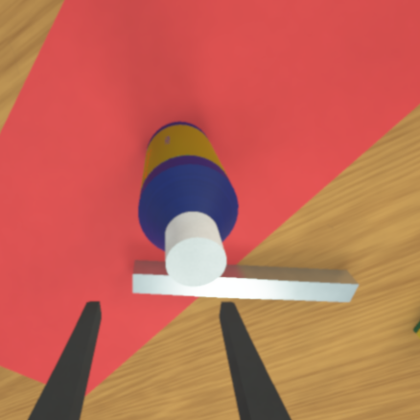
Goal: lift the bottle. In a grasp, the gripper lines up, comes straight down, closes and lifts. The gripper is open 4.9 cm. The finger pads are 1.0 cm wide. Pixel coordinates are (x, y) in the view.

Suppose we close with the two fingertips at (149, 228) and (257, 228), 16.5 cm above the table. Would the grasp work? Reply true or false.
false
